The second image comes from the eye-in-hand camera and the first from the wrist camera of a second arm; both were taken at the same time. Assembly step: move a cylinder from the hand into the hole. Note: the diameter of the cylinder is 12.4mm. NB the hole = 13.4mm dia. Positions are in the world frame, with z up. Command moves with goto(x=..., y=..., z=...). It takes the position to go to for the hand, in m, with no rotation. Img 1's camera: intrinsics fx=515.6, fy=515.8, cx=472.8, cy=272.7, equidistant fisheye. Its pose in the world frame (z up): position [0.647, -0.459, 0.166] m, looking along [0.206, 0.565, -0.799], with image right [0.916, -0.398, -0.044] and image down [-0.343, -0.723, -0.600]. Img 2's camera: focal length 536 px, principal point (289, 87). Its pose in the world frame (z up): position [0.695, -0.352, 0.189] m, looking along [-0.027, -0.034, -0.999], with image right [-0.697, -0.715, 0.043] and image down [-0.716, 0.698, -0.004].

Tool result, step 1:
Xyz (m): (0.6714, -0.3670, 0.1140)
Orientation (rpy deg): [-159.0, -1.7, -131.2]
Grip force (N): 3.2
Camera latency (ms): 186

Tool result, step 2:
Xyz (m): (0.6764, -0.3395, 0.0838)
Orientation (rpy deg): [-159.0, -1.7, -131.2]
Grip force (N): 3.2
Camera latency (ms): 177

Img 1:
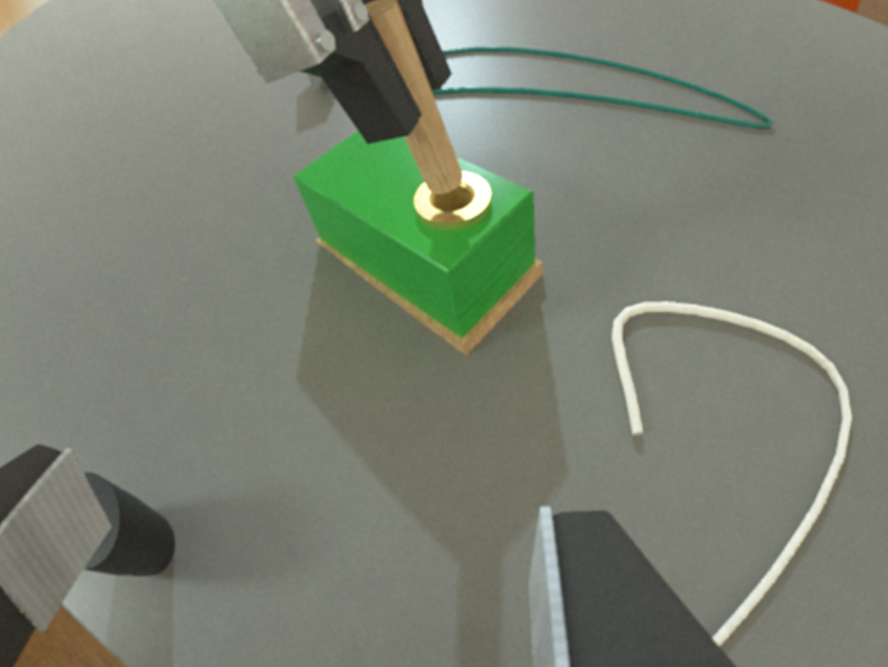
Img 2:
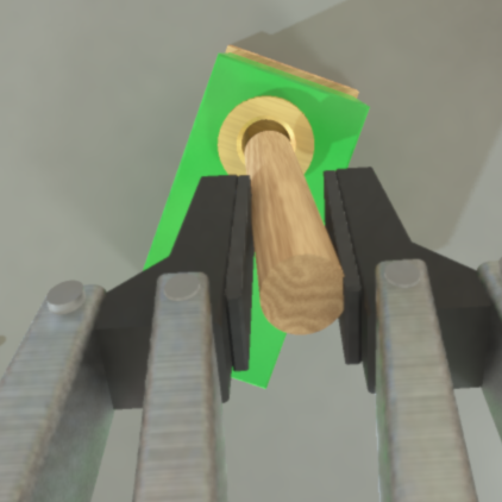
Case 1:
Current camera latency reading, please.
177 ms

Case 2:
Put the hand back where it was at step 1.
goto(x=0.6714, y=-0.3670, z=0.1140)
